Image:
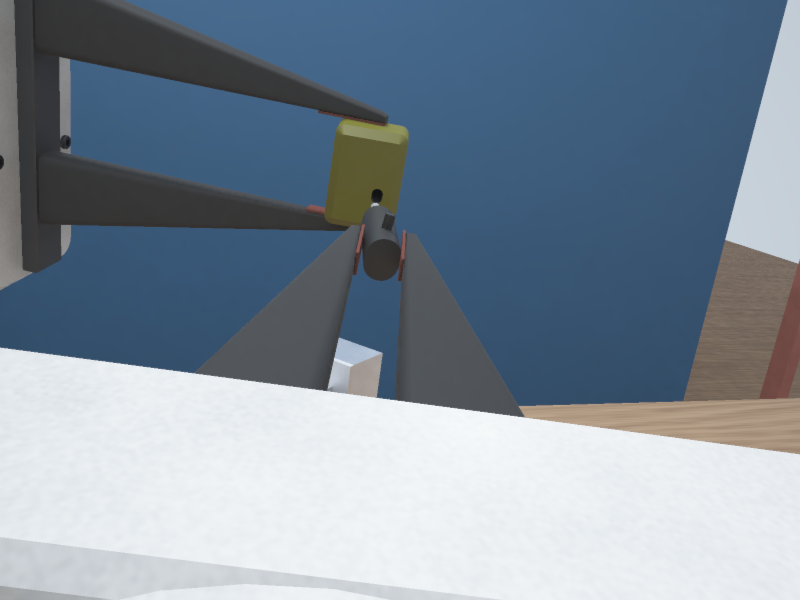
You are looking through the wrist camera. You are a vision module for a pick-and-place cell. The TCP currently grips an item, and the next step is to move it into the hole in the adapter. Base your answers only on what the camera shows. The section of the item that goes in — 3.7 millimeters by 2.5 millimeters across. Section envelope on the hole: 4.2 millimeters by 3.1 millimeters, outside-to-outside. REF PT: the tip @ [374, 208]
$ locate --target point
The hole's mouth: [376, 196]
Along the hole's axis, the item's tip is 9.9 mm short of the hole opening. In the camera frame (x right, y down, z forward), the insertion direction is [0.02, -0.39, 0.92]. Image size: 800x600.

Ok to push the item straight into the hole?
Not yet. Tilt the item's rear end 5.7° left, pivoting on its tip. Roll it 7.0° counterclockwise, as seen from its rear end. Shift the item 0.1 cm closer to the camera. Then slide it straight in.
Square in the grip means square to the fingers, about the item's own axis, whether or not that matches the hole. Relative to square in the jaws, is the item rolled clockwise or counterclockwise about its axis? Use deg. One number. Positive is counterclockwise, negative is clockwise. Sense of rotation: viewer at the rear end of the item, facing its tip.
-8.7
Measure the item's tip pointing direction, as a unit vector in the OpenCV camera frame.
[-0.08, -0.41, 0.91]
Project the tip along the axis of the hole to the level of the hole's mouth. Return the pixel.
[376, 199]
